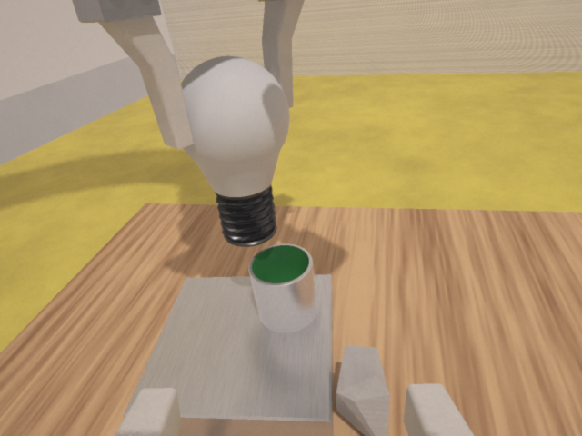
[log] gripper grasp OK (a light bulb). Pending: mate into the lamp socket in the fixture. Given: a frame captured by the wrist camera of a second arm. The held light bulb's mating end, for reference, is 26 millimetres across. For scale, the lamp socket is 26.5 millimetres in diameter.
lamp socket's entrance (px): [280, 263]
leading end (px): [250, 232]
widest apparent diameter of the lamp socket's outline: 58 px
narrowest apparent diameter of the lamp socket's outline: 37 px
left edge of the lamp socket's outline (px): [251, 268]
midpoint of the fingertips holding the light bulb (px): [235, 123]
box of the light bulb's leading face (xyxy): [225, 219, 275, 246]
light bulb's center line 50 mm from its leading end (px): [234, 129]
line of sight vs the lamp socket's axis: 50 deg
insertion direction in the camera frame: [0.11, 0.83, 0.55]
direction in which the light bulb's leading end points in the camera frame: [0.08, 0.85, 0.52]
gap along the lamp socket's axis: 9.5 mm
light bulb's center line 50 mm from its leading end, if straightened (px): [228, 132]
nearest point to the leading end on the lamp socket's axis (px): [277, 246]
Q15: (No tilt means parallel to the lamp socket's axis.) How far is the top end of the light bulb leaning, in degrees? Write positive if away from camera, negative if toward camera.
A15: +2°
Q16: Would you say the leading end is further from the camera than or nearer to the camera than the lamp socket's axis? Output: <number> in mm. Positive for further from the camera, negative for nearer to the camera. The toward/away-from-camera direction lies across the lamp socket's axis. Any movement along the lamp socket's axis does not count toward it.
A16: 15.1
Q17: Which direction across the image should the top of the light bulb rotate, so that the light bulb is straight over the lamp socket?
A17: Left
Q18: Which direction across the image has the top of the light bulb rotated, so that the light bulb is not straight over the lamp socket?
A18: Right
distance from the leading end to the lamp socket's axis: 18.6 mm
